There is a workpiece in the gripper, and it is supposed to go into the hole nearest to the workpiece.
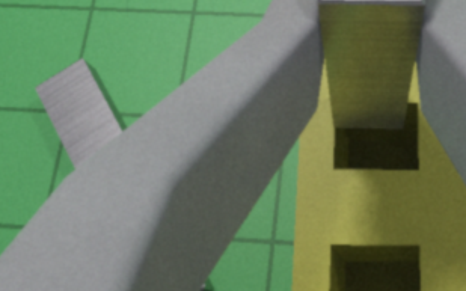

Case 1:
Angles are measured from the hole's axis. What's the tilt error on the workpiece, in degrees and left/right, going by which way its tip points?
3.7° left
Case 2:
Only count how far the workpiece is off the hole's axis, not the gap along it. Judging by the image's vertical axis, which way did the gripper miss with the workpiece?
Up
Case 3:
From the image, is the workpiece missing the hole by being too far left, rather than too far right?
Yes
